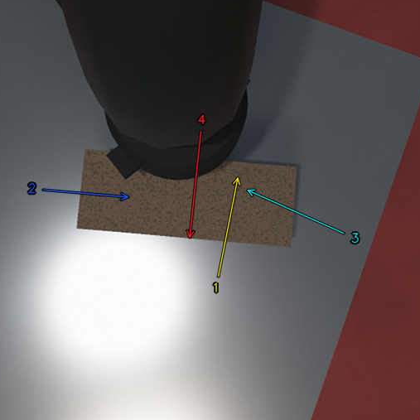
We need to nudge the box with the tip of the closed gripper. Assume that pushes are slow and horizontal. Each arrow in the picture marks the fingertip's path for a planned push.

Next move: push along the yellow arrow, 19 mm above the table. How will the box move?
It slides, and turns counterclockwise by about 35° (seen from above).

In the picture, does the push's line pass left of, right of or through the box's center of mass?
Right of it

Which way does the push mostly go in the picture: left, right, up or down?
up

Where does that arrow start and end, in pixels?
From [218, 276] to [237, 178]
